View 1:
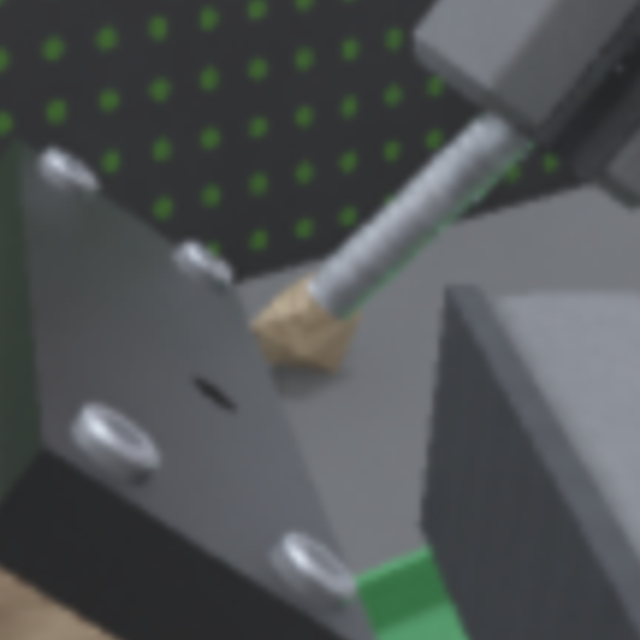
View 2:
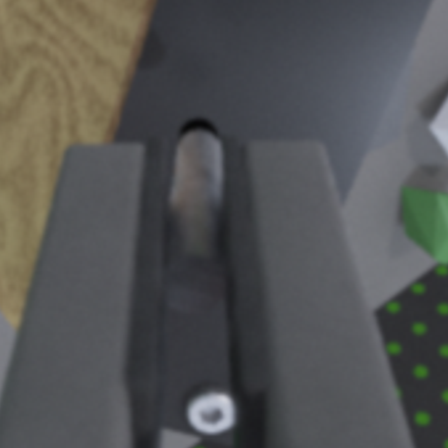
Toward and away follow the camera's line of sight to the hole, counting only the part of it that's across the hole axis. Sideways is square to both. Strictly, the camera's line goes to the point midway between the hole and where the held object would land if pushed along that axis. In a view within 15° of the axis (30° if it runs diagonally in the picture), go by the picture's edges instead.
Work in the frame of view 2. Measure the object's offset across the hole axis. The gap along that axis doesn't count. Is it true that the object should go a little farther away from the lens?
Yes
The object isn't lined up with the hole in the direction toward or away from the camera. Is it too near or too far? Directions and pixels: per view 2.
Too near
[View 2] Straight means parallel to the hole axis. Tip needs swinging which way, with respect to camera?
Toward the camera.
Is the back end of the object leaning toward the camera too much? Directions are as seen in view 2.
Yes
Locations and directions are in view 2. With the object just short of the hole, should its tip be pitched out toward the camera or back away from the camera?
Out toward the camera
